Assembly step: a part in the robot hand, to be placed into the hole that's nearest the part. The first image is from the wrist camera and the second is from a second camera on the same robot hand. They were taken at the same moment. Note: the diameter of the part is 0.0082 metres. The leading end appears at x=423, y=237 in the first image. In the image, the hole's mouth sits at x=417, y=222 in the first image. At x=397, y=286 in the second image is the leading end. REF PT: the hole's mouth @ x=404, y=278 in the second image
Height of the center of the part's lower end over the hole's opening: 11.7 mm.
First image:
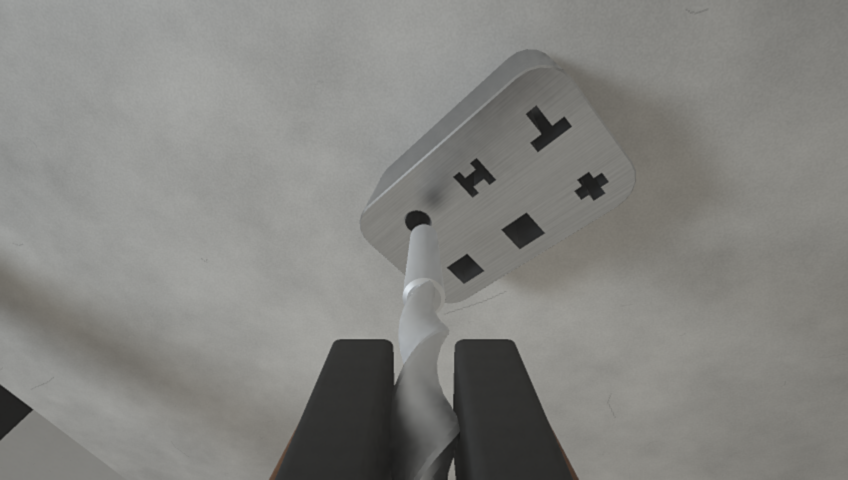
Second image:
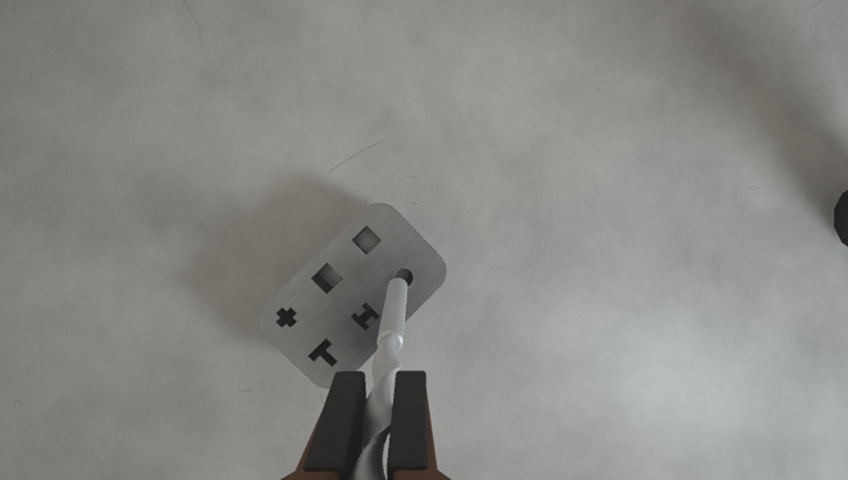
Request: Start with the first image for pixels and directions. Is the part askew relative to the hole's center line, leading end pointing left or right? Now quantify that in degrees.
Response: left, 3 degrees
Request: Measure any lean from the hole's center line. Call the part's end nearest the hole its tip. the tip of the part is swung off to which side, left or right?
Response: left
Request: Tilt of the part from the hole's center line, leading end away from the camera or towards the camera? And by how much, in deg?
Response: away, 18 degrees
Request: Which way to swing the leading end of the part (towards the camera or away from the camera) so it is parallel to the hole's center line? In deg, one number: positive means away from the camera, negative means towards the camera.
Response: -18
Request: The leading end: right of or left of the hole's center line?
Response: right
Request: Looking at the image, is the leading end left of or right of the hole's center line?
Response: right
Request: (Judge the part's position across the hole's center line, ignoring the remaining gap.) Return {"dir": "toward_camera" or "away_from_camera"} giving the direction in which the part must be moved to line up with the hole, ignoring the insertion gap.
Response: {"dir": "away_from_camera"}
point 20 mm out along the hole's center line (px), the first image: x=408, y=257
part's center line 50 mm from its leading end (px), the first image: x=423, y=312
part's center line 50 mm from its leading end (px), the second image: x=388, y=353
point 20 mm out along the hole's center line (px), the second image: x=407, y=283
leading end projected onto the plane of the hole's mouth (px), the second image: x=396, y=283
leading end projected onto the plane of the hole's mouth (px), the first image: x=428, y=218
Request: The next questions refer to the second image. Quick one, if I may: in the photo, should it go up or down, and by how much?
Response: Up, 2.1 mm
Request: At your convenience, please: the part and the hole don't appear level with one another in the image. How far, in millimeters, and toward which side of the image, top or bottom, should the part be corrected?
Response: Toward the top, 2.1 mm
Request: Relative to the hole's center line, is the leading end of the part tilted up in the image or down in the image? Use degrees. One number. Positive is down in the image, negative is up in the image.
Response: -17
